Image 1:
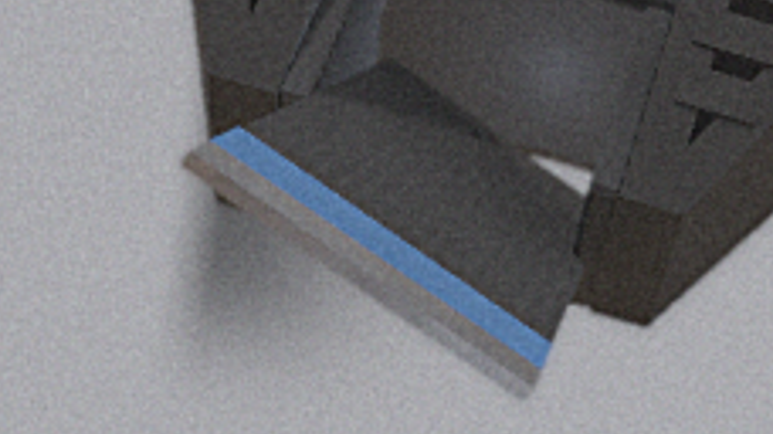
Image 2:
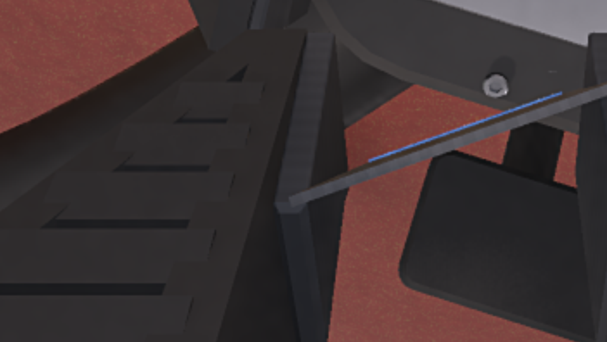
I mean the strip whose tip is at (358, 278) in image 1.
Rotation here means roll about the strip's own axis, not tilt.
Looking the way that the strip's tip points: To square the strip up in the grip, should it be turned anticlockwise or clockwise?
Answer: Clockwise
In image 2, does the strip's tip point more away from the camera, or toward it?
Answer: Away
